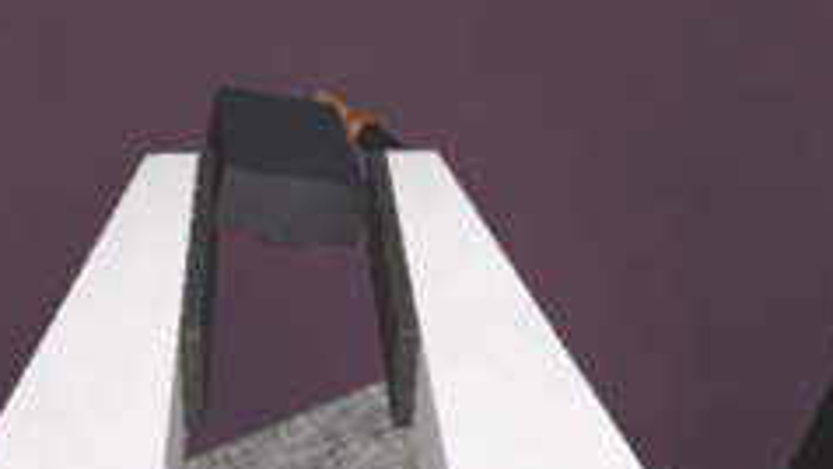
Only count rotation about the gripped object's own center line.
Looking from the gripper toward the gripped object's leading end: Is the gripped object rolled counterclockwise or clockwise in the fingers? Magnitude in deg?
13° clockwise
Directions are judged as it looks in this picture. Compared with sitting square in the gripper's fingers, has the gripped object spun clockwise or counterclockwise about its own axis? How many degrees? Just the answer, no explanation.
13° clockwise
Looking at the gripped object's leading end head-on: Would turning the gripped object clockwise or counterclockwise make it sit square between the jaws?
Clockwise
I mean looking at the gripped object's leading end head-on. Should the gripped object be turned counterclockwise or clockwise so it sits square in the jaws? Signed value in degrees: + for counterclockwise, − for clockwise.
-13
